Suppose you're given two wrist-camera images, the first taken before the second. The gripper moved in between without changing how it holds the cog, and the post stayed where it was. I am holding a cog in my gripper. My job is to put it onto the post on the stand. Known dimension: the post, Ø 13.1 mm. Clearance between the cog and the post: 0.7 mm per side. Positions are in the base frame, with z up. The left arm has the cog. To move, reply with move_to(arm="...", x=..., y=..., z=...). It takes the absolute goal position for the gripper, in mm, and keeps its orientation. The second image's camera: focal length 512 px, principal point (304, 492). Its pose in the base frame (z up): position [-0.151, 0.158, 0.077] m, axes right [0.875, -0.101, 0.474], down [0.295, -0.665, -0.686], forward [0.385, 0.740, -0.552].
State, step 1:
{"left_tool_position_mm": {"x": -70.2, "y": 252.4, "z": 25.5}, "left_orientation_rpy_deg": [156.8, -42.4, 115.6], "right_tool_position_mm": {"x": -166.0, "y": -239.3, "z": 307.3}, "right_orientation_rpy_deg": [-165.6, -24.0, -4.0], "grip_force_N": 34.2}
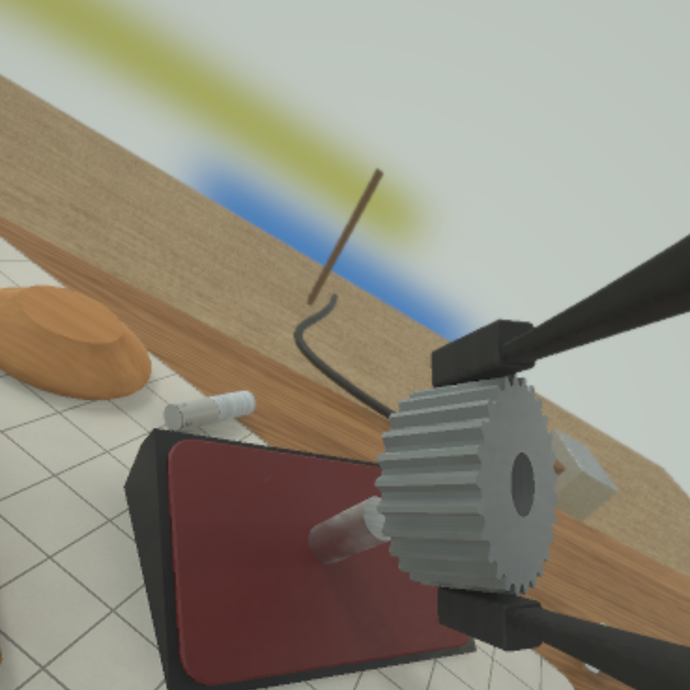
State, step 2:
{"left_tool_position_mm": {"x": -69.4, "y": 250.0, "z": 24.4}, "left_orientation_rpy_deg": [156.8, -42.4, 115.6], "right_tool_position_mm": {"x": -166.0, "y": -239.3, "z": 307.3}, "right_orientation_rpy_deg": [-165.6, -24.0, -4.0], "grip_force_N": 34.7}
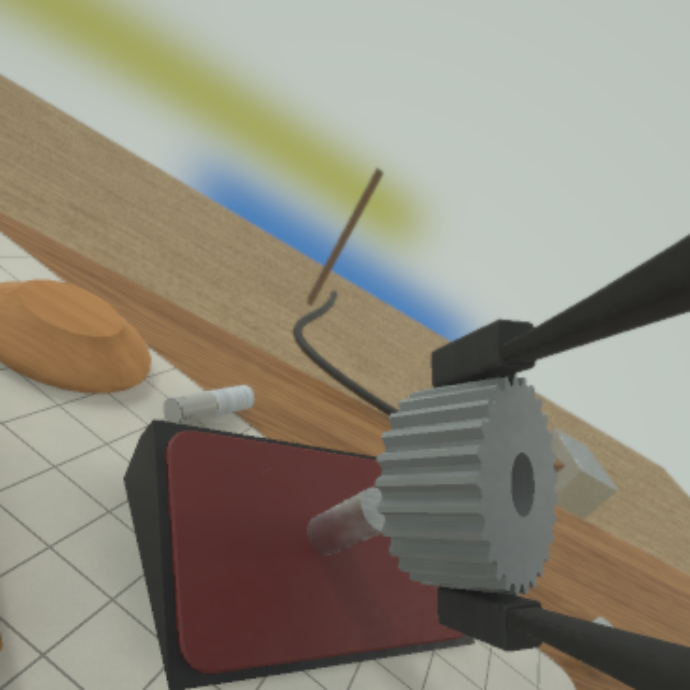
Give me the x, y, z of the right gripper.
{"x": -166.0, "y": -239.3, "z": 307.3}

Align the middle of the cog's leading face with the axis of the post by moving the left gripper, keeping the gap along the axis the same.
move_to(arm="left", x=-69.7, y=250.6, z=24.7)

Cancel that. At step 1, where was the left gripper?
{"x": -70.2, "y": 252.4, "z": 25.5}

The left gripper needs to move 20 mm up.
move_to(arm="left", x=-69.4, y=250.0, z=44.4)
